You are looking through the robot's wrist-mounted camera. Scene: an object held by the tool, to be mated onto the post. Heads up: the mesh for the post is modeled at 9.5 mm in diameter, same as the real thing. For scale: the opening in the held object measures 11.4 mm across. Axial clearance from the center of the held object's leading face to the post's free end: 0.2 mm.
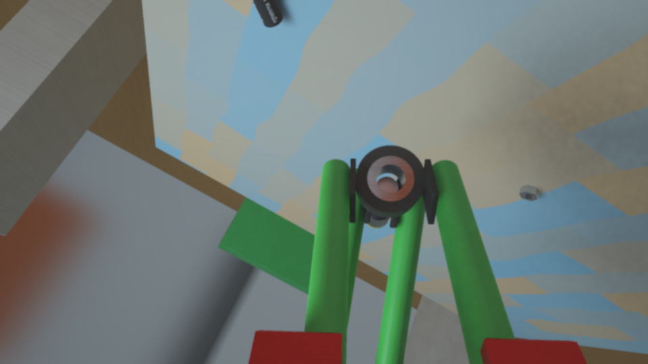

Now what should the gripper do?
It's lined up and straight, so push it straight on.
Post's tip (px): [386, 187]
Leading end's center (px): [387, 186]
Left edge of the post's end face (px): [375, 187]
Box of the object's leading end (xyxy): [355, 155, 420, 217]
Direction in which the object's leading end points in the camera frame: [0.06, 0.22, 0.97]
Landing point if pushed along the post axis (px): [387, 186]
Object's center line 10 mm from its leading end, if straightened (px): [389, 181]
